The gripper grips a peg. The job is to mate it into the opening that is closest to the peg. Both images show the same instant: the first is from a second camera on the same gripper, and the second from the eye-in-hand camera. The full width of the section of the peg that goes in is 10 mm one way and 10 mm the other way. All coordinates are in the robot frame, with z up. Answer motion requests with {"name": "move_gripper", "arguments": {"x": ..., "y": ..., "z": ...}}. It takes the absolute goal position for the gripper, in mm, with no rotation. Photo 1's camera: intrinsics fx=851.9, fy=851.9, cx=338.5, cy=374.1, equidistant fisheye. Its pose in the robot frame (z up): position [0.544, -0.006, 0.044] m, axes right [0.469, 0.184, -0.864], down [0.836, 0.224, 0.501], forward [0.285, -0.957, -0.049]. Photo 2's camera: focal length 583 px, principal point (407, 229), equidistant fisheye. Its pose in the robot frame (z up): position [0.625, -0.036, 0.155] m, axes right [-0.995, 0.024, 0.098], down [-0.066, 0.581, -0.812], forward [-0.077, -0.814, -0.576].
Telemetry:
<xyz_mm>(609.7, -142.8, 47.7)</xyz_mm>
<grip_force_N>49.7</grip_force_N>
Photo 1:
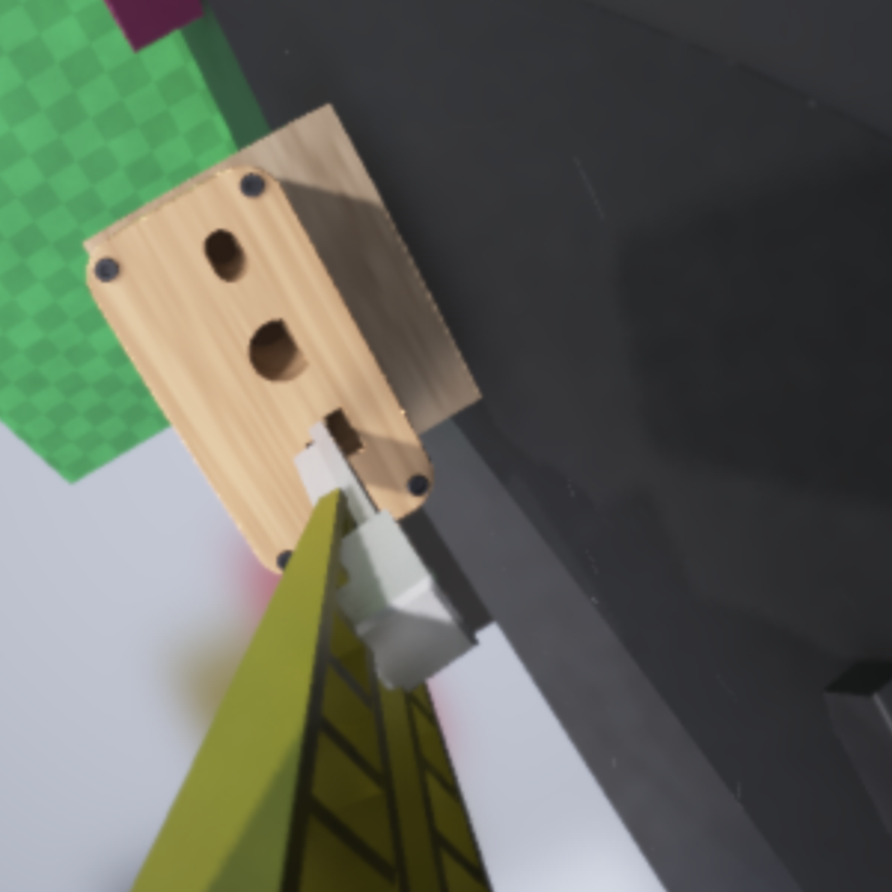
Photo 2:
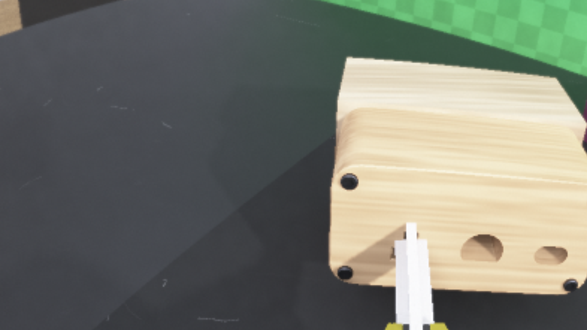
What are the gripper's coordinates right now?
(609.7, -142.8, 47.7)
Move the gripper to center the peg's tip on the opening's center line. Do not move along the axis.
{"name": "move_gripper", "arguments": {"x": 609.7, "y": -142.8, "z": 43.2}}
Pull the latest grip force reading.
49.7 N
